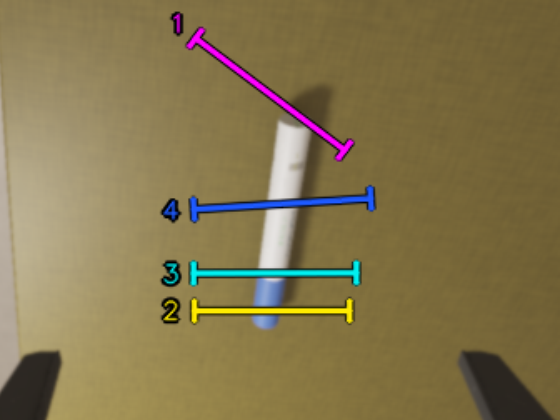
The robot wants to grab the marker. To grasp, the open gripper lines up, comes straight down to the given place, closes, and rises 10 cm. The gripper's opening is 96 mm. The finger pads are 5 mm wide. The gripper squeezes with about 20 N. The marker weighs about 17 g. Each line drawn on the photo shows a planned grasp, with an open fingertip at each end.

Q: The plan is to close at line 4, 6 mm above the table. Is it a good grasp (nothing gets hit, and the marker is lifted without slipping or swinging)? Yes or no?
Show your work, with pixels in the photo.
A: Open fingertips: (193, 209) and (370, 198)
Way in: clear.
The fingers overlap it by 10 mm from their tips.
Width at the pads: 16 mm
Once gripped, the pads press on it about 5° from head-on.
Weight: about 17 g
Center of mass: (278, 231), 18 mm horizontally from the middle of where it's gripped
The pads can hold that.
Answer: Yes
